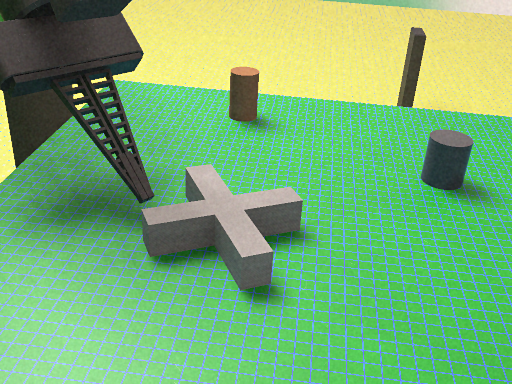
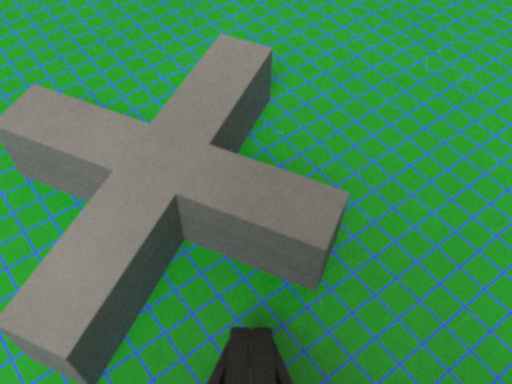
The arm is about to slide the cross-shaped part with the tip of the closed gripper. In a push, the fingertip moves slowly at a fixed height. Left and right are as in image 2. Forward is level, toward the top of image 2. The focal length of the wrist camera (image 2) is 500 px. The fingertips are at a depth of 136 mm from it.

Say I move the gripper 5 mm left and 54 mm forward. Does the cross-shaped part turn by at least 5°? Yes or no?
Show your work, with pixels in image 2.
The push goes from (251, 339) to (238, 181).
In image 2, it goes mostly up.
The center of mass is at (167, 182). Projected to the push's height, it's at (166, 176).
The push's line passes right of the center of mass.
Pushing up, right of the center of mass, turns it counterclockwise.
Answer: Yes

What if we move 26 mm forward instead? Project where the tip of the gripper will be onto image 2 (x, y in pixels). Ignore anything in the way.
(251, 256)

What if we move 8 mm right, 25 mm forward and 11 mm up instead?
(278, 240)

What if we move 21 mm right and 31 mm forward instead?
(320, 240)
